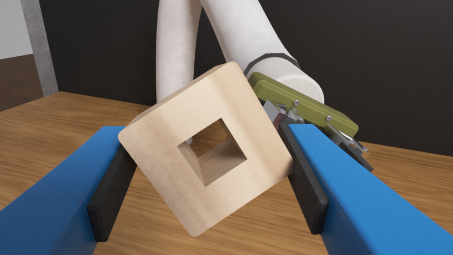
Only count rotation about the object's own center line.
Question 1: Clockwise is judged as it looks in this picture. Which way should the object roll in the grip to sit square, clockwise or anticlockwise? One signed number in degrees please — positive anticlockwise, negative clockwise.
-32
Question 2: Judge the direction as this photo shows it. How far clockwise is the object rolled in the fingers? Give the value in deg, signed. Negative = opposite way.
-32
